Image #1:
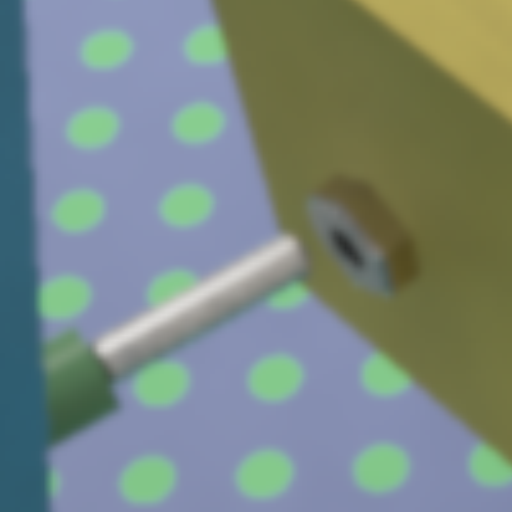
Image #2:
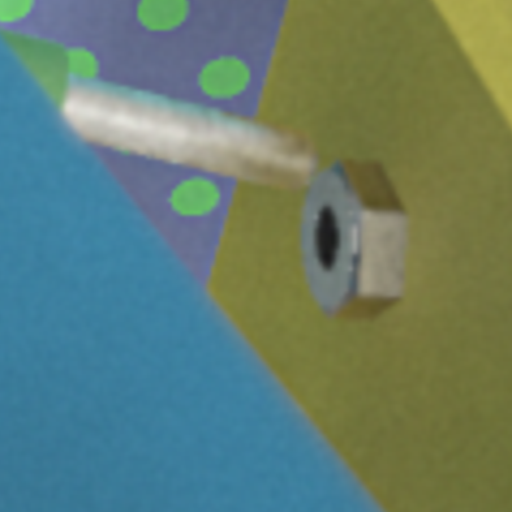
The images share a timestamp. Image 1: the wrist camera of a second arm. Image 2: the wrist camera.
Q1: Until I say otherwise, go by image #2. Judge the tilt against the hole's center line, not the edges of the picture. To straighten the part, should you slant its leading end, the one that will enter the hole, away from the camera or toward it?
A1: toward
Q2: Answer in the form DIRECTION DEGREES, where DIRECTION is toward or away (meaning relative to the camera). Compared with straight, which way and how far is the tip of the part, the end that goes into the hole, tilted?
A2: away 5
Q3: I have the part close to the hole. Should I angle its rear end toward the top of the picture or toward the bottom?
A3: Bottom
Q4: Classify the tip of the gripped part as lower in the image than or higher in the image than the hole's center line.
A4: higher
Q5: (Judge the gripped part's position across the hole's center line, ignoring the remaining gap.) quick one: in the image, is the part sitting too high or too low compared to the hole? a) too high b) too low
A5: a
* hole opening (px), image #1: (347, 248)
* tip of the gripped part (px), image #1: (304, 251)
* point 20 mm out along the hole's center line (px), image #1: (139, 406)
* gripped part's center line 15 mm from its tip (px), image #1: (132, 347)
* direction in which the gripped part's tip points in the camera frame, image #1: [0.80, -0.48, 0.38]
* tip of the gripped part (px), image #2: (306, 163)
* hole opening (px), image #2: (327, 238)
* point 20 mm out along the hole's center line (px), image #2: (24, 215)
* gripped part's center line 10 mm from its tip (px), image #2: (163, 128)
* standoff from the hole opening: 1.6 mm
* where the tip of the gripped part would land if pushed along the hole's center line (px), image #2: (331, 165)
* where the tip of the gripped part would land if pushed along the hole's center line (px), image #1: (320, 239)
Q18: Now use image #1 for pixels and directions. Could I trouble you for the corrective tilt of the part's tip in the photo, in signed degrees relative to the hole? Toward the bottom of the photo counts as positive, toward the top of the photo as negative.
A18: -8°
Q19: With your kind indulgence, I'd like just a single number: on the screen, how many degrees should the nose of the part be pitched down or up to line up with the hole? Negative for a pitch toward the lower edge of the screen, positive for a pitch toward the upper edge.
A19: +8°
